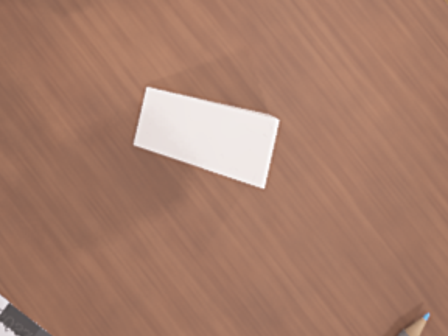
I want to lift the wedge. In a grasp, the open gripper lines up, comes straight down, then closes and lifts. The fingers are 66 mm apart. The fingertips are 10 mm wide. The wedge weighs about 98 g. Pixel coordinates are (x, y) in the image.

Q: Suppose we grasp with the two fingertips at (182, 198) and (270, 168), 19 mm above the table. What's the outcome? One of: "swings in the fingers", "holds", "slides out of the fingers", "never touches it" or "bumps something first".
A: slides out of the fingers
